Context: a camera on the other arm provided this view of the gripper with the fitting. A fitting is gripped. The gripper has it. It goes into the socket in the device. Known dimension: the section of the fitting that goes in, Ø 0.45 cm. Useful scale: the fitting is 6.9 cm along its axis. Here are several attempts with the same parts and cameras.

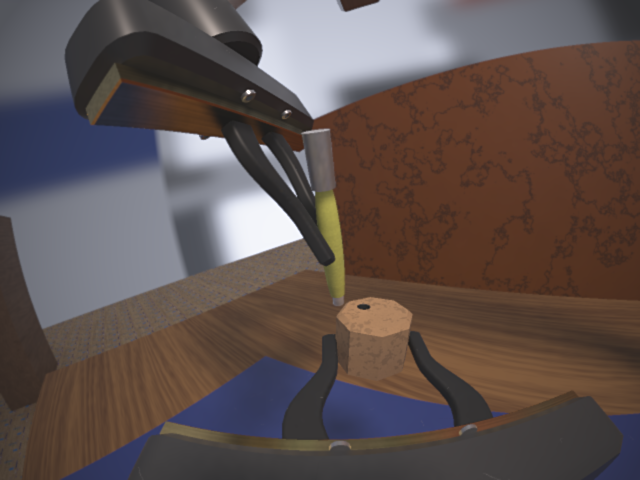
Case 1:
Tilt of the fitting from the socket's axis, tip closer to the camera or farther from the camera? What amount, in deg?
farther, 14°
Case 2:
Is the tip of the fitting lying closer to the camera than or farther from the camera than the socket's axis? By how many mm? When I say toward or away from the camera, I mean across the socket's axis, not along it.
farther, 1.4 mm

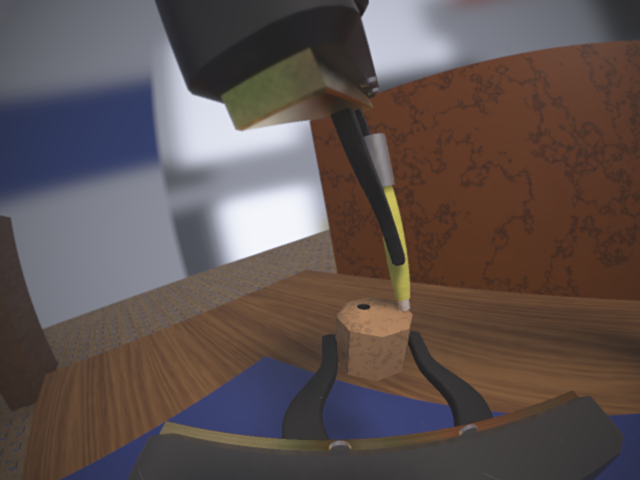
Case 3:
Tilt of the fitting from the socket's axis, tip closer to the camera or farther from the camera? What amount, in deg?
closer, 2°
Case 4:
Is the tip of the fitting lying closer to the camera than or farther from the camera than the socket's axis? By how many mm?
closer, 0.2 mm

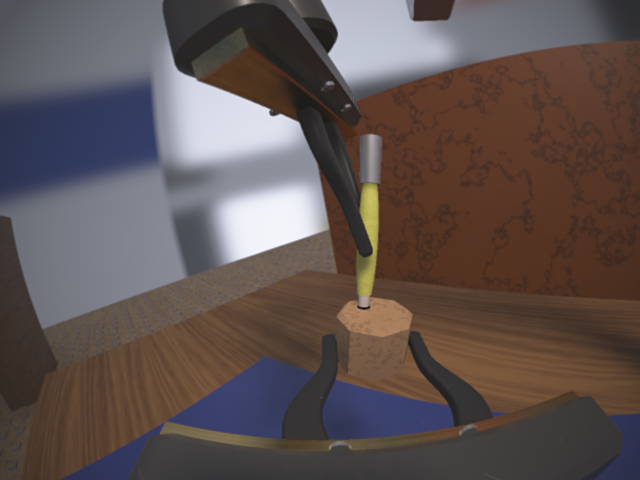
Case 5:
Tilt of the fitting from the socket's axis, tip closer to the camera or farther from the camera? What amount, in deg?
closer, 10°
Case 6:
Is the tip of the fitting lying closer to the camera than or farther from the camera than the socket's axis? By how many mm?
farther, 0.1 mm

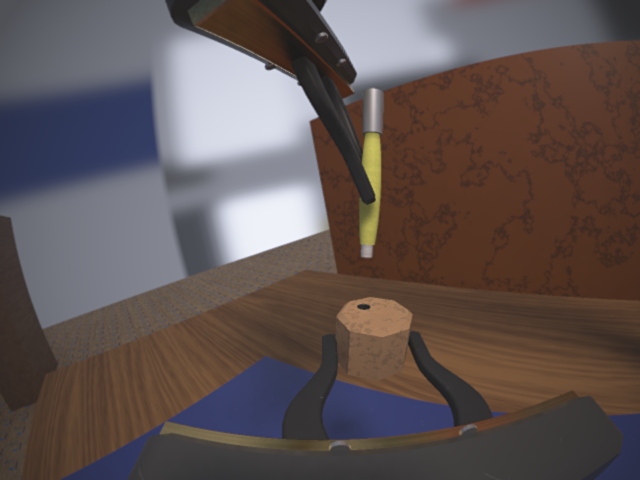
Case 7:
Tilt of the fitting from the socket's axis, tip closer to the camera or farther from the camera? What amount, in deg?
closer, 11°
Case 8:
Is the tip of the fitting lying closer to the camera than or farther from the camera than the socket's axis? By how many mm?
farther, 2.1 mm
